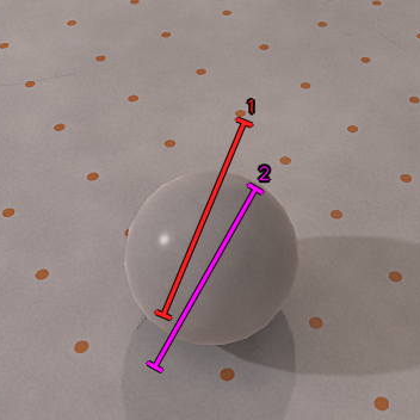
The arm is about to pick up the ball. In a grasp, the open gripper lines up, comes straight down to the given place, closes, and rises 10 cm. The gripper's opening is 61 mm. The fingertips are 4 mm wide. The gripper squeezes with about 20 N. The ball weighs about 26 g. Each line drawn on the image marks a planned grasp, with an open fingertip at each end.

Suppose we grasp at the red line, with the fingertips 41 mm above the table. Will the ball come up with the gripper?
No
